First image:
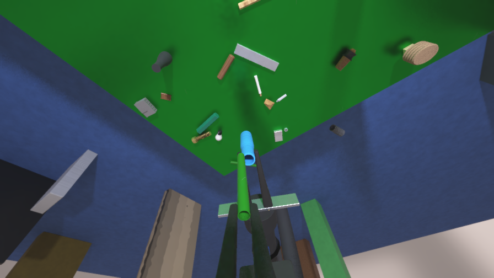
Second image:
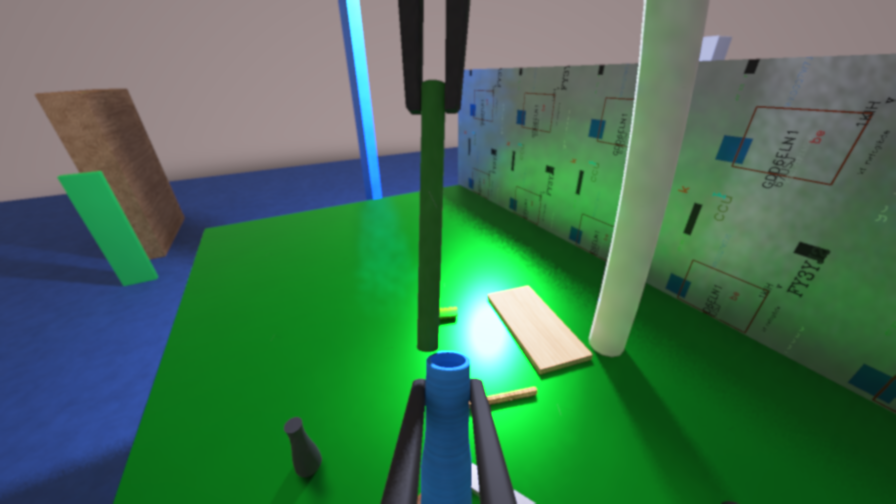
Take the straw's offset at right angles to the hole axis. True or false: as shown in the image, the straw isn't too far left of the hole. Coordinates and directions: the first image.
False
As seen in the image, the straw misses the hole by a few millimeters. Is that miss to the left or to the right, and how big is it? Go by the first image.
To the left, 10 mm
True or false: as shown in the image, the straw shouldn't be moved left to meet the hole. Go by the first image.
True
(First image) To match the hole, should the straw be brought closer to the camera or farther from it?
Farther
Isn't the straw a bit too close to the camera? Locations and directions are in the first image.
Yes
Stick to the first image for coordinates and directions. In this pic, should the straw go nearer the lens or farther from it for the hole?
Farther
